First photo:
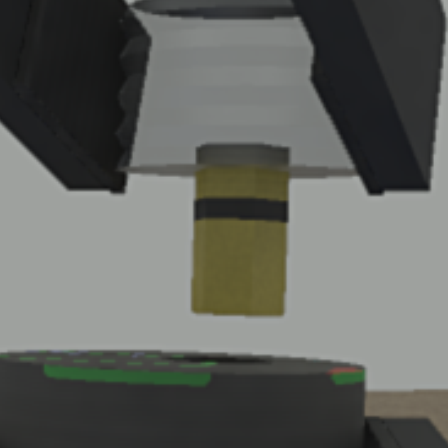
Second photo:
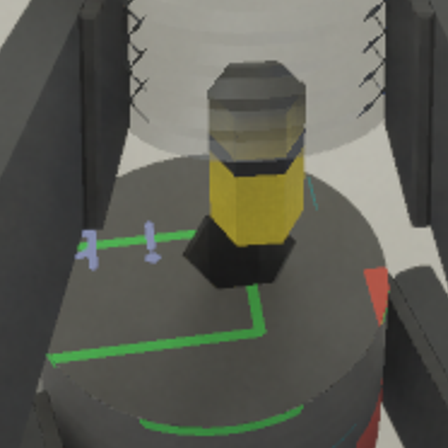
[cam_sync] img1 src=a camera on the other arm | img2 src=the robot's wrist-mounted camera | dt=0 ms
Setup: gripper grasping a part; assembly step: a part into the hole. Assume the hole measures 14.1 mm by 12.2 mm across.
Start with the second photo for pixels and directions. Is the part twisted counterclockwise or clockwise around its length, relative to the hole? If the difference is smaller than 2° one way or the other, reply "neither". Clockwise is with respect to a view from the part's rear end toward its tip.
Clockwise

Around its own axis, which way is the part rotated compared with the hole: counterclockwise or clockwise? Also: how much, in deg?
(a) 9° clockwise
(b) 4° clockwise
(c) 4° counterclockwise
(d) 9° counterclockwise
b
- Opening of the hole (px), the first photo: [218, 360]
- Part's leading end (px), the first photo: [237, 315]
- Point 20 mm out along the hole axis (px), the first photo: [223, 199]
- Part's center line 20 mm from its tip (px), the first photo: [242, 154]
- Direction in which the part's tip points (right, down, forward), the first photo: [-0.03, 1.00, 0.01]
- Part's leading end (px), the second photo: [257, 215]
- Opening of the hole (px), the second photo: [239, 247]
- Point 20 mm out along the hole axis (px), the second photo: [238, 129]
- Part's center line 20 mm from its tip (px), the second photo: [256, 93]
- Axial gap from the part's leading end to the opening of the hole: 5.7 mm
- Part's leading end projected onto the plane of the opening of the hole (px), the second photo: [257, 248]
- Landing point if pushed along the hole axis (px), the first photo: [235, 360]
